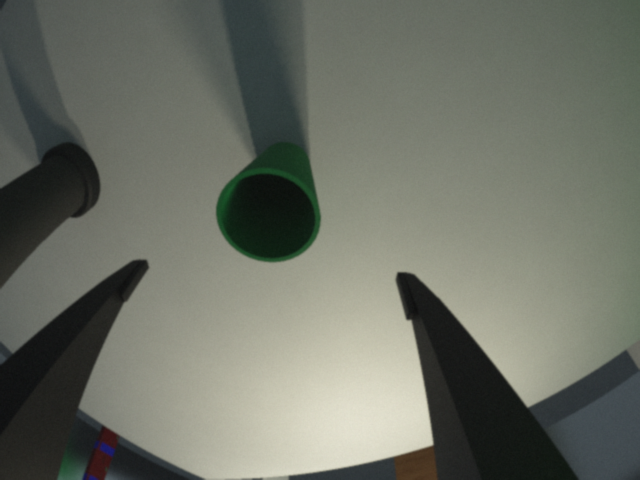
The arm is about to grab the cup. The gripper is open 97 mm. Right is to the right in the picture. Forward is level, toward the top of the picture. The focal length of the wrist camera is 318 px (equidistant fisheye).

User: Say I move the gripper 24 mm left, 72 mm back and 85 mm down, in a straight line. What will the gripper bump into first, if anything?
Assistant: Nothing

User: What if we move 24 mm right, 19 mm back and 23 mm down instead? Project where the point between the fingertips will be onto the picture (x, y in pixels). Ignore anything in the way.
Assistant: (328, 274)

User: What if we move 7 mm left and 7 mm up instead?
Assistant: (243, 281)

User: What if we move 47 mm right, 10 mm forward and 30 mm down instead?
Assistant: (384, 211)

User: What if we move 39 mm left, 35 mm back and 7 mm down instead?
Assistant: (195, 318)
